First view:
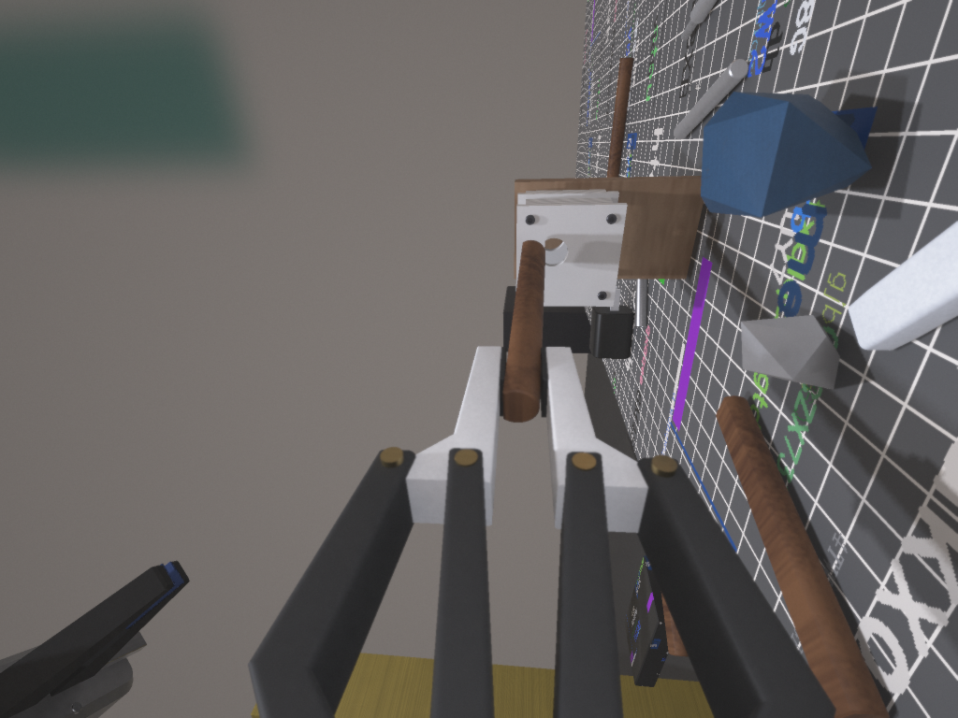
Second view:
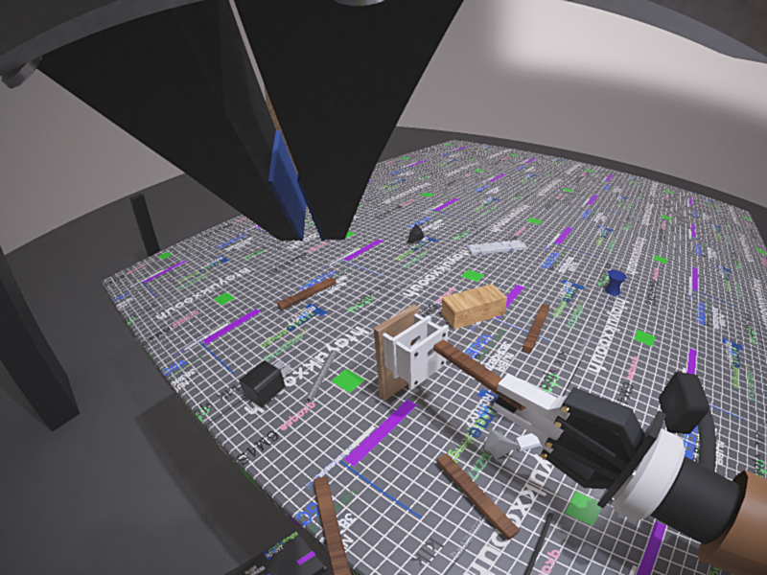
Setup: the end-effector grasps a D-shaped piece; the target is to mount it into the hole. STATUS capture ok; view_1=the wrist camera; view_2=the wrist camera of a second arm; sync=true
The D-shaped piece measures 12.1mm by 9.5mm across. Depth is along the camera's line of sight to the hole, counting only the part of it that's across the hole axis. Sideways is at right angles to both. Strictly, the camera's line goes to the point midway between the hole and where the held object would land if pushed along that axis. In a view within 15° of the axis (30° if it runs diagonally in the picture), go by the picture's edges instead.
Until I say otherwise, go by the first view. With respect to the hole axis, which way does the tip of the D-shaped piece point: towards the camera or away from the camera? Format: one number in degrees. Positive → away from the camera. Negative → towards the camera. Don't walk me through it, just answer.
-6
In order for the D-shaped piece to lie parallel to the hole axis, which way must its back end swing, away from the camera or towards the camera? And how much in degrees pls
Towards, 6°
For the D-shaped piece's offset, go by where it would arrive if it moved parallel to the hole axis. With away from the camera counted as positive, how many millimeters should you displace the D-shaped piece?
2.5 mm
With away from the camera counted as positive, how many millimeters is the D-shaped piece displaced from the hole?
-2.5 mm
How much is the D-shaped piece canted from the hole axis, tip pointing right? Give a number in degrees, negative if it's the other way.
3
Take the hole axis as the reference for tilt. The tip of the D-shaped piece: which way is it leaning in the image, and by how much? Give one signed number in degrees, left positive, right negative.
-3°
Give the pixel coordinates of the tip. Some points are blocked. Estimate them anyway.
(530, 253)
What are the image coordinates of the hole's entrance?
(553, 252)
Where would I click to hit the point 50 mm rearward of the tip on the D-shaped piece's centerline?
(524, 320)
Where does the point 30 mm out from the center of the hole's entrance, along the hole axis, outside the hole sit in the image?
(556, 280)
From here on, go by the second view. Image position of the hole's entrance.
(432, 351)
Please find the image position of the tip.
(438, 344)
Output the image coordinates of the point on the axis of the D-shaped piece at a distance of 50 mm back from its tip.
(483, 375)
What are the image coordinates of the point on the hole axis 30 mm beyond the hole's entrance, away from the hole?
(459, 368)
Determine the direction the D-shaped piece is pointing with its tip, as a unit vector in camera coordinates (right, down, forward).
[-0.59, -0.37, 0.72]
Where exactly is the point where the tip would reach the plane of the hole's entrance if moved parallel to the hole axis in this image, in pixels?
(433, 342)
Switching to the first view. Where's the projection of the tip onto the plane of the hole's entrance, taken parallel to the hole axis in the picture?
(530, 249)
